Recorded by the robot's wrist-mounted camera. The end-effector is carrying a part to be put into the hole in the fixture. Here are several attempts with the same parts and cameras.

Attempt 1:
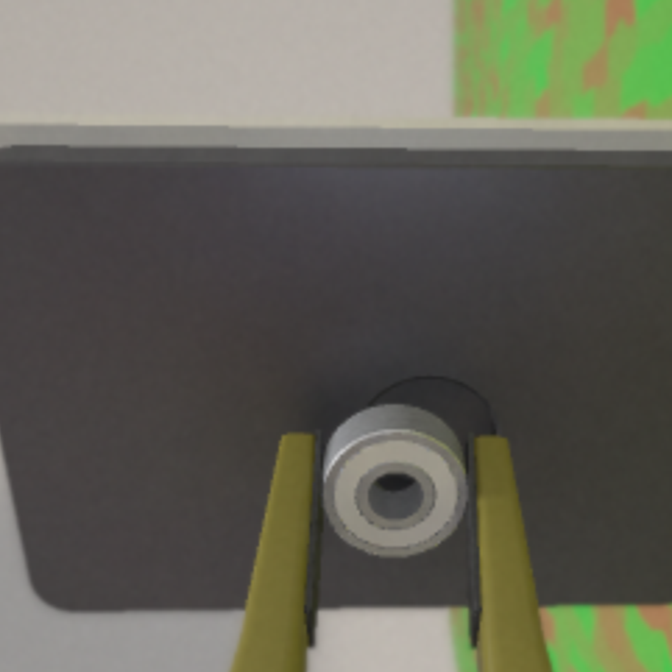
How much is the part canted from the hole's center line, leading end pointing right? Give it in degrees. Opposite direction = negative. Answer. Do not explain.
-1.3

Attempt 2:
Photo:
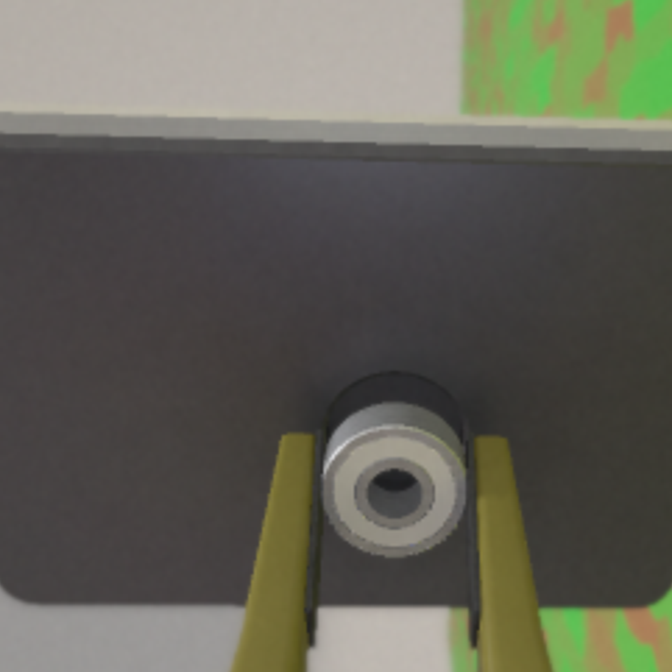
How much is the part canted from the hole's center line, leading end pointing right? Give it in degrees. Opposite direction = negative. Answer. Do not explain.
0.0

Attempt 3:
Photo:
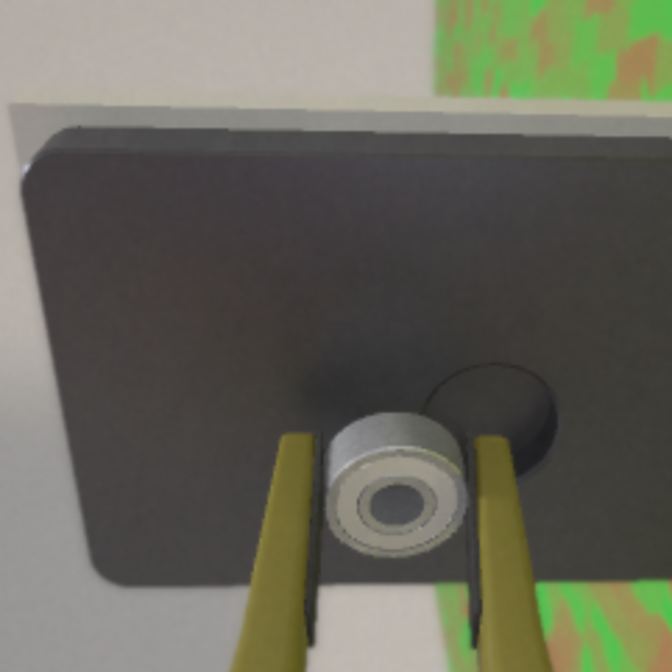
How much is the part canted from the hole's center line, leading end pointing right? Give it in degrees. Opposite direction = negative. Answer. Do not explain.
-1.6

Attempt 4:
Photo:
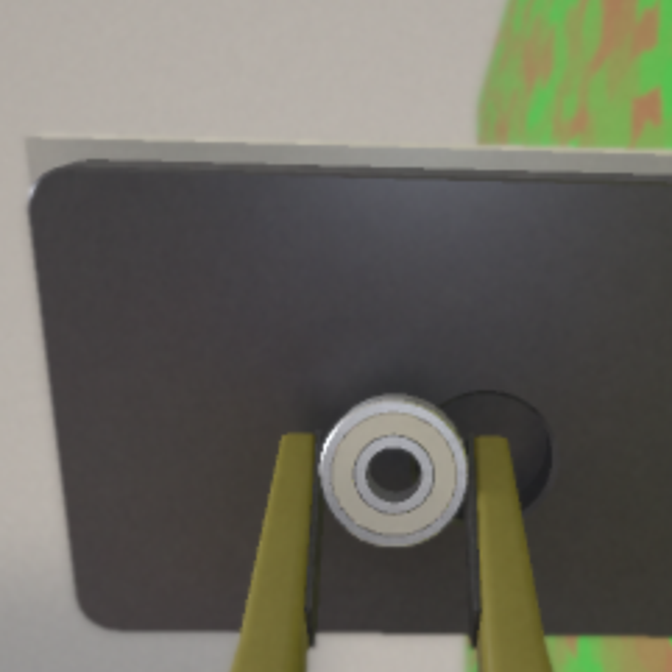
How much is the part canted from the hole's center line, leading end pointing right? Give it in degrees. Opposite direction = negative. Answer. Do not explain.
0.0

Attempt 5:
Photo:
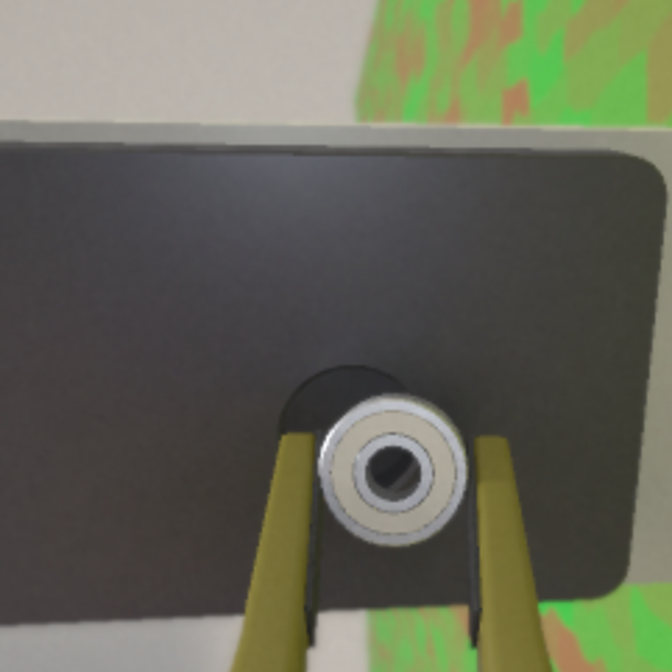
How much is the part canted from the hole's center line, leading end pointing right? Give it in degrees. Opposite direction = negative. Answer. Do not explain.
5.5

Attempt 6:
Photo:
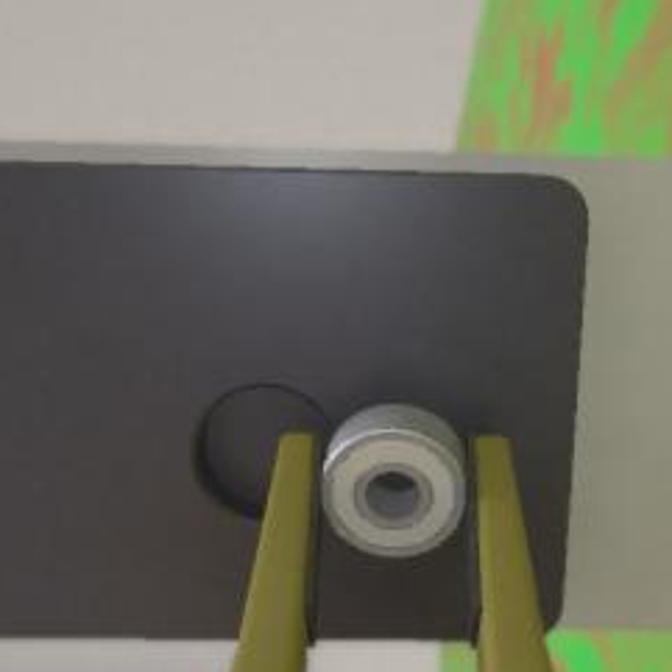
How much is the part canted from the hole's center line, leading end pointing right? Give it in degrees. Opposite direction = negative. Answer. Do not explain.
0.6

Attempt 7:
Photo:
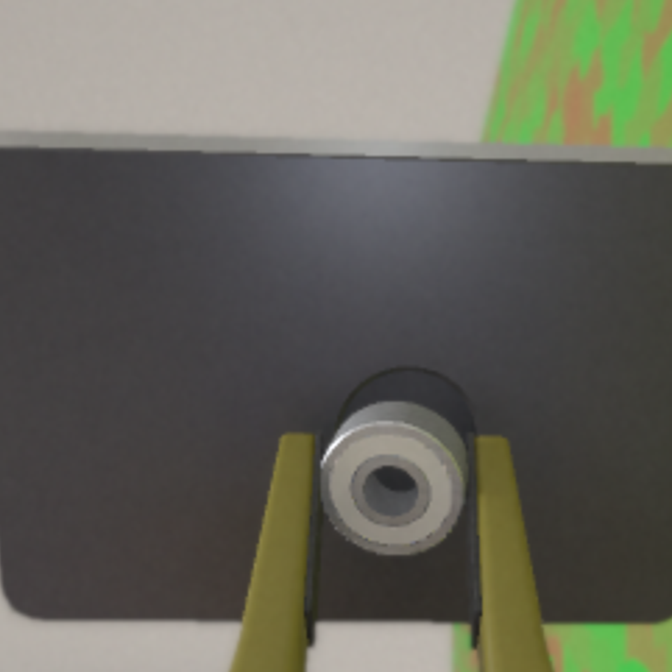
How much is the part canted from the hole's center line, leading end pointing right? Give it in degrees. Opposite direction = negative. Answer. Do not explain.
8.7

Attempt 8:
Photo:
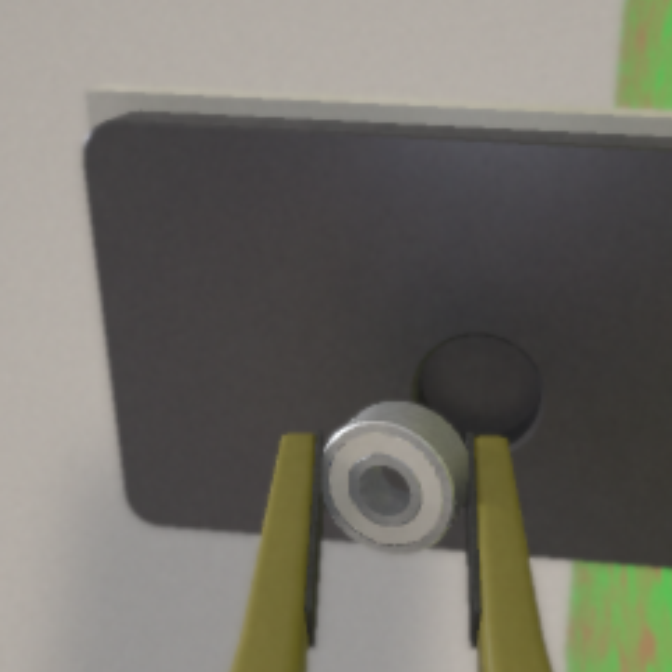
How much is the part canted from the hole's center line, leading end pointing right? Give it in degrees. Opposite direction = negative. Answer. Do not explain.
13.1
